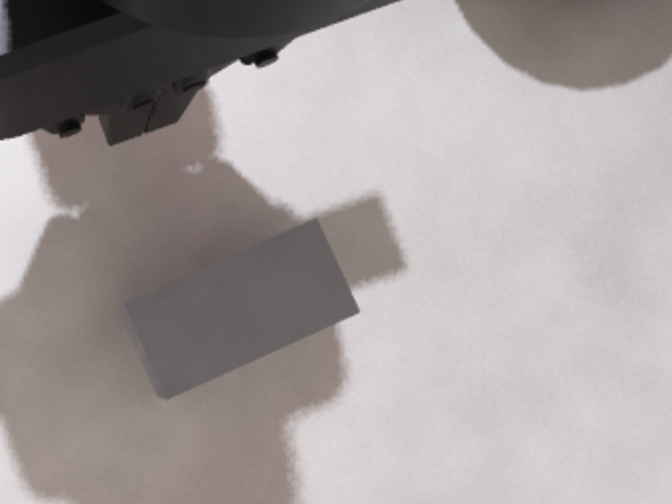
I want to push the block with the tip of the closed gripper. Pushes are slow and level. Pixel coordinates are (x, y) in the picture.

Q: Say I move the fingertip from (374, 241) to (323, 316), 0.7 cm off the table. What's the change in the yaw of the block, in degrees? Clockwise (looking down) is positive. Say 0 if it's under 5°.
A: 17

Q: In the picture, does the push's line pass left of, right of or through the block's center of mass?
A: Right of it

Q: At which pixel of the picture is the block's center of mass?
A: (233, 311)

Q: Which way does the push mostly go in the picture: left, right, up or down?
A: down
